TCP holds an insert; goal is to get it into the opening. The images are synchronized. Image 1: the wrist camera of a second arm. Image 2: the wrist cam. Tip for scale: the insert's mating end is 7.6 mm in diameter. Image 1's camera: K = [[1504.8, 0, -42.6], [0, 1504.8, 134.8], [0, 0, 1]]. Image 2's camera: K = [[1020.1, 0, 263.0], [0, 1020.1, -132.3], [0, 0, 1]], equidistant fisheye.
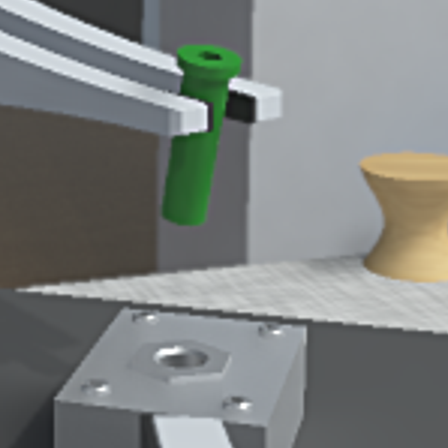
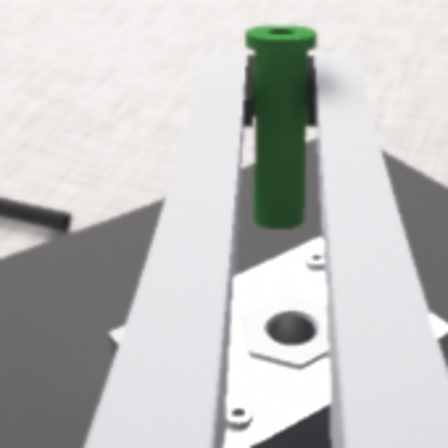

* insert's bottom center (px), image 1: (182, 215)
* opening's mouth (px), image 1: (181, 357)
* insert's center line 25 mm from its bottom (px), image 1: (205, 78)
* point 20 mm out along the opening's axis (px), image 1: (182, 245)
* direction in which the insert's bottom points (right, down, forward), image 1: [-0.09, 0.91, 0.41]
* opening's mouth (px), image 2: (292, 327)
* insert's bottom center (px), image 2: (279, 219)
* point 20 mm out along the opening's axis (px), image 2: (293, 231)
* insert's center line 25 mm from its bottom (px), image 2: (280, 58)
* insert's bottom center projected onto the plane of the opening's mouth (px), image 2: (278, 338)
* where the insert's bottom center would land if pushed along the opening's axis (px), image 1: (181, 350)
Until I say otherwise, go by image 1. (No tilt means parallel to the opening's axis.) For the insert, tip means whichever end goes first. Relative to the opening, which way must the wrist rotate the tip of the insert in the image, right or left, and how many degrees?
Right, 8 degrees
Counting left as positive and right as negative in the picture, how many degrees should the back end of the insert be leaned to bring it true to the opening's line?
8°
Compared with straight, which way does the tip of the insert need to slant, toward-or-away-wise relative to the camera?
Toward the camera
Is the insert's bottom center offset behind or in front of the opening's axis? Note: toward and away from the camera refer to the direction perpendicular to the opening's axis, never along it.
behind
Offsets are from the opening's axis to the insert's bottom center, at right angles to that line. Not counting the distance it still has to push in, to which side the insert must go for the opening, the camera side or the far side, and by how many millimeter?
To the camera side, 3 mm.
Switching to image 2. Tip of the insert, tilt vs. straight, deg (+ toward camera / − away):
13°
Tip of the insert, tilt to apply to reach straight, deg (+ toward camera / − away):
-13°
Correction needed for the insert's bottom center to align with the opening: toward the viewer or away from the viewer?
away
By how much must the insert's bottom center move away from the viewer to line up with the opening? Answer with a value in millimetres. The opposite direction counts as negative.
3
